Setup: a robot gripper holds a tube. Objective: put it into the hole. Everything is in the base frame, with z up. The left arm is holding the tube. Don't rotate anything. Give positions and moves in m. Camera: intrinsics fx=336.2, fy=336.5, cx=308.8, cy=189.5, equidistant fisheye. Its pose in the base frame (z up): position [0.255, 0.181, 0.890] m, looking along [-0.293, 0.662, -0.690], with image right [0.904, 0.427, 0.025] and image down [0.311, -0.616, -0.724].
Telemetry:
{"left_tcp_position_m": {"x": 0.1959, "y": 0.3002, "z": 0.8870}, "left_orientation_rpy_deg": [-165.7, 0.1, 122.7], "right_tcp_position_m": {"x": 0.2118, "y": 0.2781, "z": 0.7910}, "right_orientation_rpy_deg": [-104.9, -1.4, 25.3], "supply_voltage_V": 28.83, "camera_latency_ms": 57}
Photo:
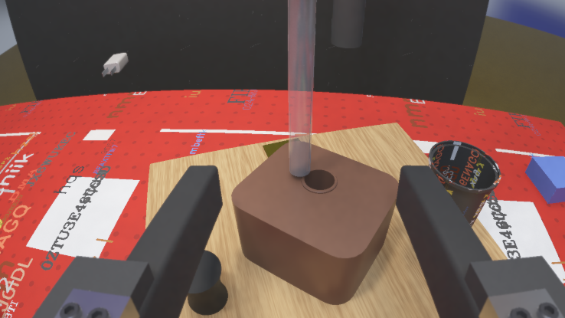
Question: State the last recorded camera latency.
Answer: 57 ms
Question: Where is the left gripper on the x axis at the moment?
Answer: 0.1959
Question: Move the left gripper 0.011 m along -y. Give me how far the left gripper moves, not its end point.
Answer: {"x": 0.0000, "y": -0.0110, "z": 0.0000}
